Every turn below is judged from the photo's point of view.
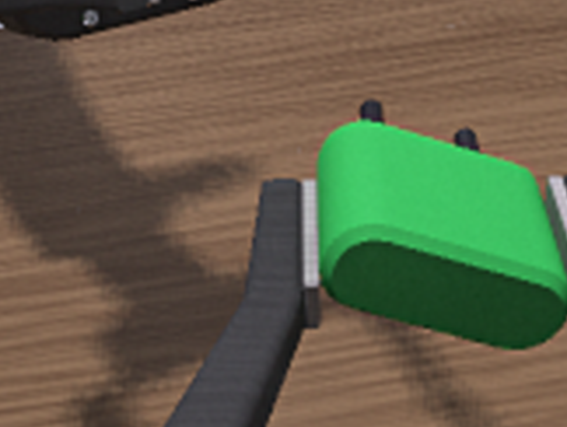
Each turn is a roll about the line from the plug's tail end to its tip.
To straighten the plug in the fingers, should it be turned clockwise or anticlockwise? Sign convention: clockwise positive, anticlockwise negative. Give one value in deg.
-20
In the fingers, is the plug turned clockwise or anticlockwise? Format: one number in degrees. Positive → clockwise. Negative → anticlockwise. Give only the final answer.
+20
